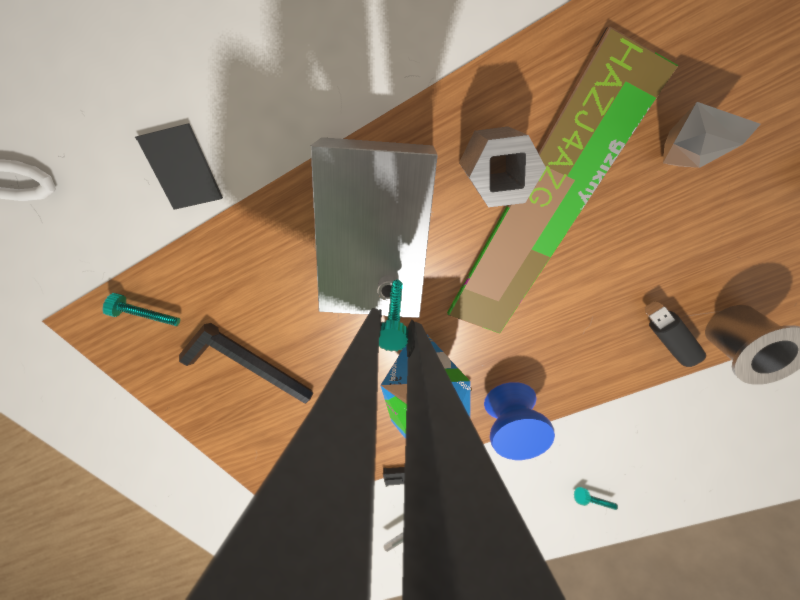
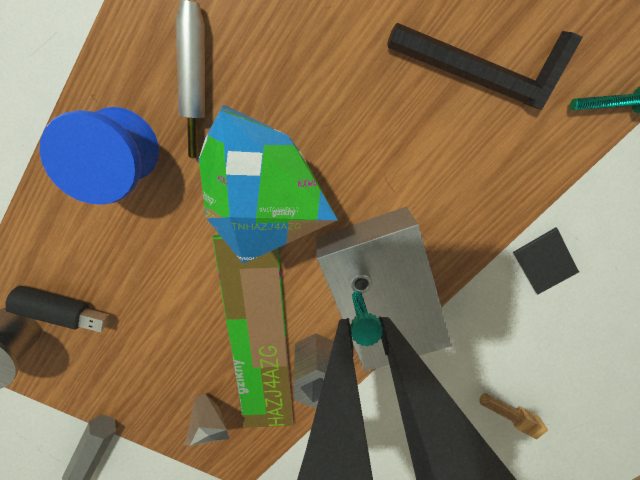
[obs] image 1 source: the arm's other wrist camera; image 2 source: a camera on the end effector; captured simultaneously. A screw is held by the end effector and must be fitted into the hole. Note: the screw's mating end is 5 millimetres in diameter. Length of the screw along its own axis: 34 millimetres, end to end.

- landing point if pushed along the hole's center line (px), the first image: [397, 283]
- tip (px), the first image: [397, 283]
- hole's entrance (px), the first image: [388, 291]
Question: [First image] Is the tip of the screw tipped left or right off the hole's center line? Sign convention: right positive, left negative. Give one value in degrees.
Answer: +3
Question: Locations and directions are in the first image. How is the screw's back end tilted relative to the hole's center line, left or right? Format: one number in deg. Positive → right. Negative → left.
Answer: -3
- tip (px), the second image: [357, 295]
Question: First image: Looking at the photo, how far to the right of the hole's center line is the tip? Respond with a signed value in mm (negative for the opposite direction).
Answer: +4
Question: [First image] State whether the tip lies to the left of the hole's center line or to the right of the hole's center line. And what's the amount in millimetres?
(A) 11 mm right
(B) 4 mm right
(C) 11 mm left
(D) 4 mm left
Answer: B
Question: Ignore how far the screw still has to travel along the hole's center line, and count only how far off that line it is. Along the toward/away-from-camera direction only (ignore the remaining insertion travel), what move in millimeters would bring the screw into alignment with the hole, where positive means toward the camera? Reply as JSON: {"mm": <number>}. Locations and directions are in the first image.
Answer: {"mm": -4}
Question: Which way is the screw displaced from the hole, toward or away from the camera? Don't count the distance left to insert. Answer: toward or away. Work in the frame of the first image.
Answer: toward
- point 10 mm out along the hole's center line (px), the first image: [388, 303]
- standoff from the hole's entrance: 1 mm
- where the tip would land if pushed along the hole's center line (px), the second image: [356, 295]
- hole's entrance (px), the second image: [361, 284]
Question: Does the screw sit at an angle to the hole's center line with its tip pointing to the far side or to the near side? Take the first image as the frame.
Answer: near side
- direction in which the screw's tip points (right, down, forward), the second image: [-0.02, -0.27, 0.96]
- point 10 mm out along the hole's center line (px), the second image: [364, 297]
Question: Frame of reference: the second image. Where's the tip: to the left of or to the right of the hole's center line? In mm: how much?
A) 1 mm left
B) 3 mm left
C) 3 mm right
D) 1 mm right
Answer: B
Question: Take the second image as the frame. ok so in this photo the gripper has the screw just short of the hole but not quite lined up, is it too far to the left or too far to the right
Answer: too far to the left
